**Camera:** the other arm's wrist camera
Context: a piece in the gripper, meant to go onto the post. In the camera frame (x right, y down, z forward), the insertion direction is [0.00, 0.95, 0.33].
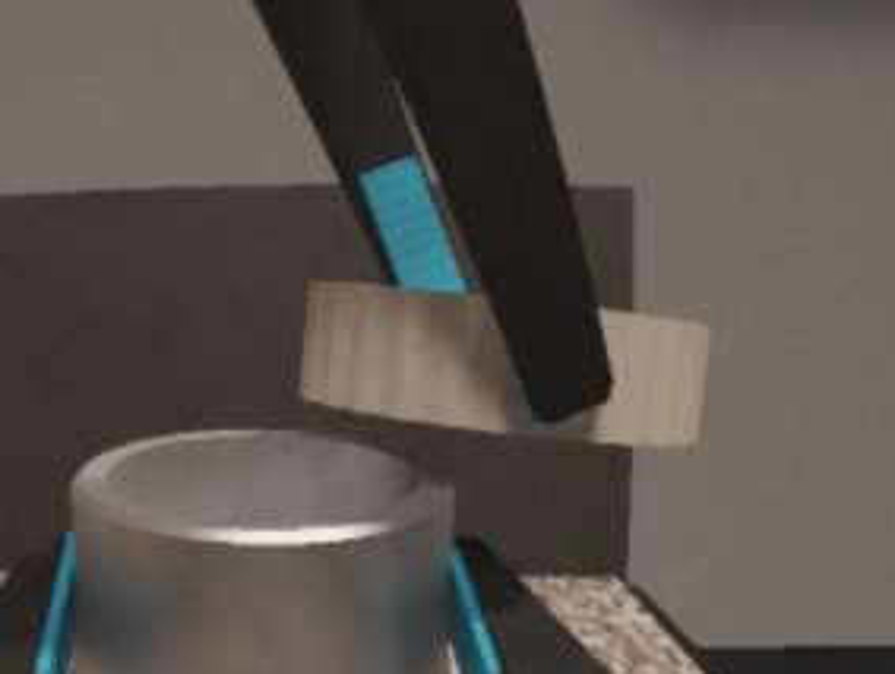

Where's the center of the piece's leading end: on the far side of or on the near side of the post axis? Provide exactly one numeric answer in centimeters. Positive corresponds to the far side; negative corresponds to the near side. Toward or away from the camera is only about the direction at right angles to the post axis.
1.58
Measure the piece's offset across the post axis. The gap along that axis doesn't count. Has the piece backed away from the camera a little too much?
Yes
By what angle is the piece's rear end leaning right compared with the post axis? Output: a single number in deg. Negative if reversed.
4
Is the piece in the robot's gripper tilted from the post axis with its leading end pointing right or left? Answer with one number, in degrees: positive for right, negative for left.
-4
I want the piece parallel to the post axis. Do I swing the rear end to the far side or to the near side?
near side
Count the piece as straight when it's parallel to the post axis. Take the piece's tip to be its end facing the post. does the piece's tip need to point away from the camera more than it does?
yes
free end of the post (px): (263, 473)
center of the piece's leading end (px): (498, 414)
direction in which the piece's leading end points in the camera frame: [-0.08, 0.98, 0.20]
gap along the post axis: 0.37 cm
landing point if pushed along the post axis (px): (496, 446)
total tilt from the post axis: 9 deg
